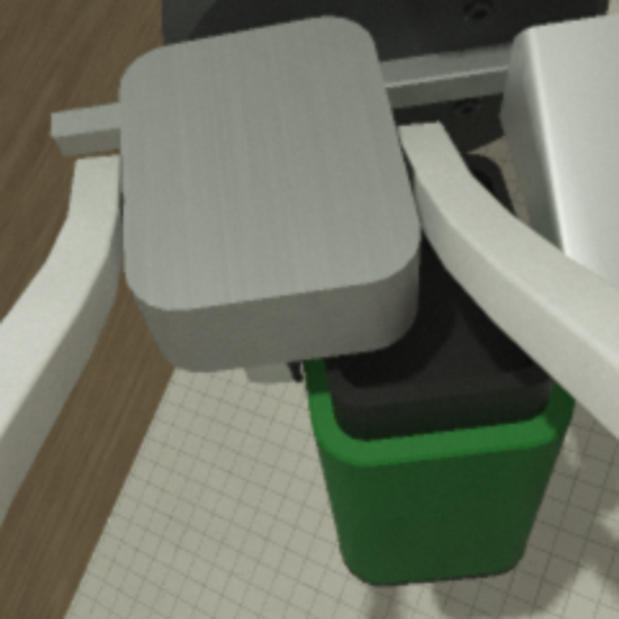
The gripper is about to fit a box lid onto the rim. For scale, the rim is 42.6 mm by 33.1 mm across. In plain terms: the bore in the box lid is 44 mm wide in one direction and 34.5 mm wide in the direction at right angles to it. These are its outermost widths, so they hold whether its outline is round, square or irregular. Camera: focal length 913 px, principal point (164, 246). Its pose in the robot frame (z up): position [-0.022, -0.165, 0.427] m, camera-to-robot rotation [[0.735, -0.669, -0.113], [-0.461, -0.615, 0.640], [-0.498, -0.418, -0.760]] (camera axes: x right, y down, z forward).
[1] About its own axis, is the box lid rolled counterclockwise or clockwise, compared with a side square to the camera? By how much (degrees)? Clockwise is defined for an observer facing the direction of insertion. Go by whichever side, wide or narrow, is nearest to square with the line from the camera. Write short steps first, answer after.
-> Across its leading end, its midline runs from (150, 244) to (394, 206)
Square to the camera, that would run from (150, 248) to (393, 201)
So it's rolled about 2° clockwise
Answer: clockwise, 2°
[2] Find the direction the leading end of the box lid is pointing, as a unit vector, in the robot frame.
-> [-0.31, 0.09, -0.95]
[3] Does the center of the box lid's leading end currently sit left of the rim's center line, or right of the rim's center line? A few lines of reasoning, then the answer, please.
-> Leading end at (270, 225), rim at (418, 271)
Gap along the axis ≈ 7.5 mm
Pushed straight on, it lands at (275, 251)
Its miss has a component of 139.7 px left
Scale that way ≈ 6.35 px/mm
Offset = 139.7 / 6.35 = 22.0 mm
Answer: left
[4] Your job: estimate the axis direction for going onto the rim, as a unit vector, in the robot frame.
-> [-0.29, 0.08, -0.95]
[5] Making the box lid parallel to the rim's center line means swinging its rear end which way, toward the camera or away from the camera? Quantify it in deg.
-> 0°
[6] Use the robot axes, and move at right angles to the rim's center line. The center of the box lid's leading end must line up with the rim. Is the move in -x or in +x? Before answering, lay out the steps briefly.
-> Move right ≈ 22.0 mm, along [0.81, -0.50, -0.29]
Move away from the camera ≈ -6.7 mm, along [0.50, 0.86, -0.08]
x: 22.0 × 0.81 + -6.7 × 0.5 = 14.5 mm
Answer: +x
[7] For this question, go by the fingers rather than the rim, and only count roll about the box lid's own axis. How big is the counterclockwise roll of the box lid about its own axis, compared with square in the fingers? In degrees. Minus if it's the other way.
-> 0
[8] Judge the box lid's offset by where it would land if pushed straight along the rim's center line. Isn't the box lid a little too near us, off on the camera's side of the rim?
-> No
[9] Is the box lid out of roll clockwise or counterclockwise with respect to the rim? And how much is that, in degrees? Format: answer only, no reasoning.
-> 0°
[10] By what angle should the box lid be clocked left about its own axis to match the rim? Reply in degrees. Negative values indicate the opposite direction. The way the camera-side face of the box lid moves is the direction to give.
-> 0
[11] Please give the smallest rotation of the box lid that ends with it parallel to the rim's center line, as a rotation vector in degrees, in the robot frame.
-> [0, -1, 0]
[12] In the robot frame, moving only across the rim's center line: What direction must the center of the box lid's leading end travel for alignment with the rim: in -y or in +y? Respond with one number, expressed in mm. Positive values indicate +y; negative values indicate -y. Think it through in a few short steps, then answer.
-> Move right ≈ 22.0 mm, along [0.81, -0.50, -0.29]
Move away from the camera ≈ -6.7 mm, along [0.50, 0.86, -0.08]
y: 22.0 × -0.5 + -6.7 × 0.86 = -16.8 mm
Answer: -16.8
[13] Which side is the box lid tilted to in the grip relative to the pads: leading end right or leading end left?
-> right
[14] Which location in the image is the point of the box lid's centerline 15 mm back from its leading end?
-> (258, 167)
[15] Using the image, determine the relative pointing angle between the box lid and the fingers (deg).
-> 68°
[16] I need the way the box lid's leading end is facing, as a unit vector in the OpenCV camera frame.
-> [0.20, 0.55, 0.81]
